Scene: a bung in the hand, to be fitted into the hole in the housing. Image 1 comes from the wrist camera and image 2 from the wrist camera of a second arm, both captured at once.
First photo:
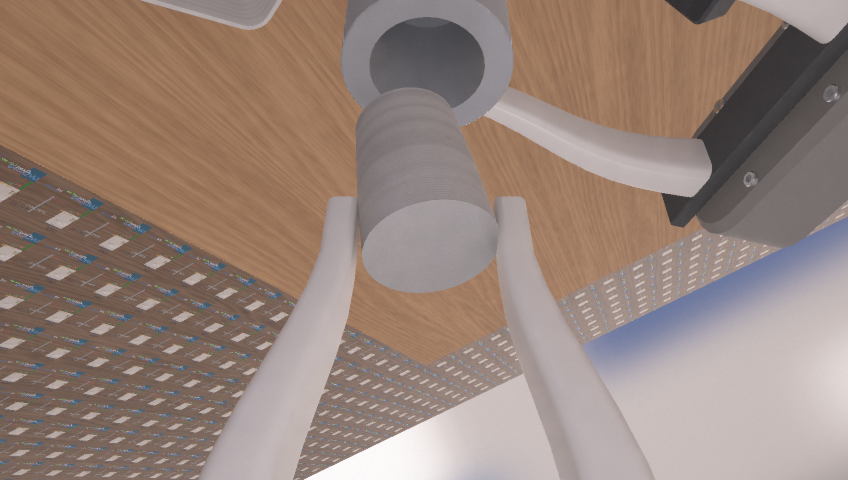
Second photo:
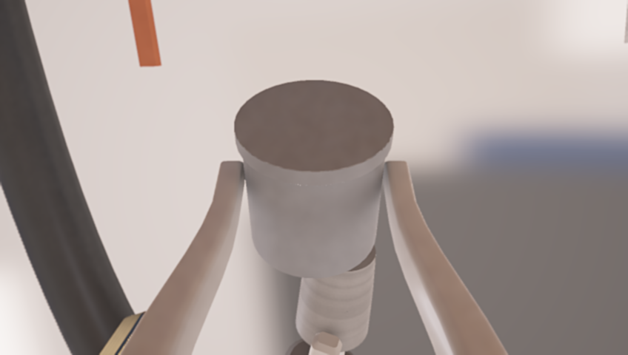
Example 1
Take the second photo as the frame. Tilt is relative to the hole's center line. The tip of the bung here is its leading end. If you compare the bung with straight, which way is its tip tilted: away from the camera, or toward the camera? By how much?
Away from the camera, 8.5 degrees
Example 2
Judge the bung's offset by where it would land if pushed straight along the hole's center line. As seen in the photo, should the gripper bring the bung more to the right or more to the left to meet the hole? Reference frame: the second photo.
It should bring it more to the left.
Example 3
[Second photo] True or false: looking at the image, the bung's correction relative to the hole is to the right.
False
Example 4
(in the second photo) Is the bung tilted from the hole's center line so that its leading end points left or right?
Right
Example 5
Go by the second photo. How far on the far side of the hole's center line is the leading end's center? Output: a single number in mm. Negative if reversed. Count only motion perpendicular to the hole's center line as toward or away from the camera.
2.6
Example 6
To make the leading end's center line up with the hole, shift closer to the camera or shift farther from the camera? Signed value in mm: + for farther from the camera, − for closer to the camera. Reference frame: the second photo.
-2.6
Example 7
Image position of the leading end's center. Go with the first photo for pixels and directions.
(405, 129)
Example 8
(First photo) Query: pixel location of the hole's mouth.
(427, 68)
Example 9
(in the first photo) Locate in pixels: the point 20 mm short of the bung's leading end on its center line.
(418, 186)
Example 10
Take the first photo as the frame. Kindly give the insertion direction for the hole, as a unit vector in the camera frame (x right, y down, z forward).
[0.00, -0.77, 0.64]
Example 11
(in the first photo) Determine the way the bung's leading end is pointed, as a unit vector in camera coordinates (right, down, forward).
[-0.16, -0.74, 0.65]
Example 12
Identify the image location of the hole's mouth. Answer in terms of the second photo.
(313, 229)
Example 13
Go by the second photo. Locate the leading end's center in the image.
(341, 248)
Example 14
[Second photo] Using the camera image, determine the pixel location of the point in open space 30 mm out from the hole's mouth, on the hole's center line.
(313, 284)
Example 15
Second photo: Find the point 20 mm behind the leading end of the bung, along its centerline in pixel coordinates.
(336, 288)
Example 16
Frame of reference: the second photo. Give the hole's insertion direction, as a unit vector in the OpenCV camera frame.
[0.00, -0.76, -0.66]
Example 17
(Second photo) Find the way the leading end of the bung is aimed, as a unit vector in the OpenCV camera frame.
[0.07, -0.84, -0.54]
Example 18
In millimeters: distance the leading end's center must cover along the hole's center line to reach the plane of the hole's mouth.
11.8 mm
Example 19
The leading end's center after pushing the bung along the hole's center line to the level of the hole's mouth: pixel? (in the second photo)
(343, 224)
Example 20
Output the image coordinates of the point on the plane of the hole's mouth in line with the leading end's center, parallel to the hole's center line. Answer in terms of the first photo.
(406, 97)
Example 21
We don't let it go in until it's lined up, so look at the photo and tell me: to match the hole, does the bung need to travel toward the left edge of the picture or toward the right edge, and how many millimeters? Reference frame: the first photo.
Toward the right edge, 4.9 mm
